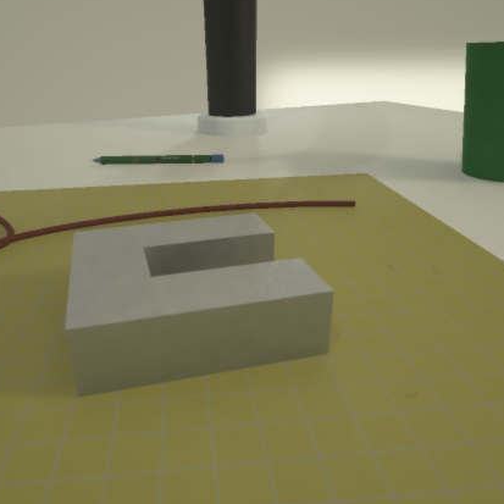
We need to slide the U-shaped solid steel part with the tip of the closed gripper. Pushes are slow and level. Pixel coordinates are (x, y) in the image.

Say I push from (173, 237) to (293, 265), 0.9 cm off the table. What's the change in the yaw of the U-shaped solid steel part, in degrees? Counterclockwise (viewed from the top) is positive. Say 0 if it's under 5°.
-32
